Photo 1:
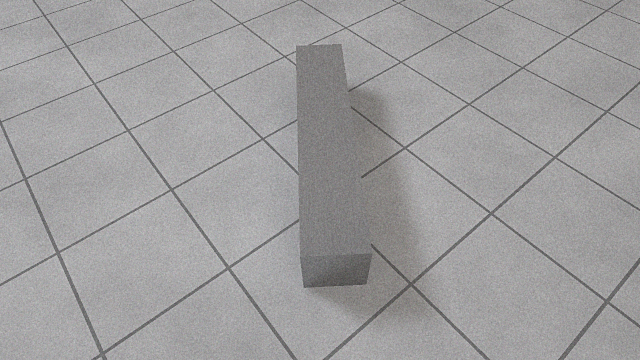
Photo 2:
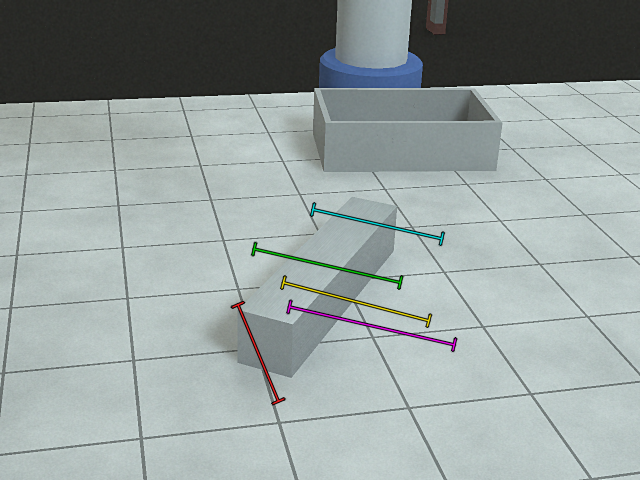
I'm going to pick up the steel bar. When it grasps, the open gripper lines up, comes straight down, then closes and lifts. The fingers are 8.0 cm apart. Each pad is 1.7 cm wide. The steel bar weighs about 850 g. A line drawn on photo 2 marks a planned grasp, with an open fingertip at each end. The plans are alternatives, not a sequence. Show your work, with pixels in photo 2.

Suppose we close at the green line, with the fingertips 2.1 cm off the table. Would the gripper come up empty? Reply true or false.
Open fingertips: (254, 249) and (400, 282)
Way in: clear.
The fingers overlap it by 0.7 cm from their tips.
Width at the pads: 2.7 cm
Once gripped, the pads press on it head-on.
Weight: about 850 g
Center of mass: (325, 276), 0.1 cm horizontally from the middle of where it's gripped
The pads can hold that.
Answer: false

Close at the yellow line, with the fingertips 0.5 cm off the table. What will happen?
Open fingertips: (283, 282) and (428, 320)
Way in: clear.
The fingers overlap it by 2.3 cm from their tips.
Width at the pads: 2.7 cm
Once gripped, the pads press on it head-on.
Weight: about 850 g
Center of mass: (325, 276), 0.1 cm horizontally from the middle of where it's gripped
The pads can hold that.
Answer: It's held firmly, and lifts cleanly.
